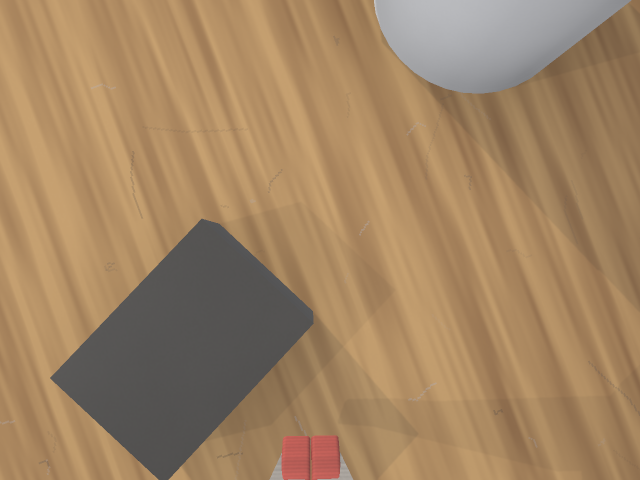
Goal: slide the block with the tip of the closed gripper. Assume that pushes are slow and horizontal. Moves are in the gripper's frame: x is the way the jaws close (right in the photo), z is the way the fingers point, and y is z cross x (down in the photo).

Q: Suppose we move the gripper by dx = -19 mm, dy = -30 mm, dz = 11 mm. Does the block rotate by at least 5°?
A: Yes.
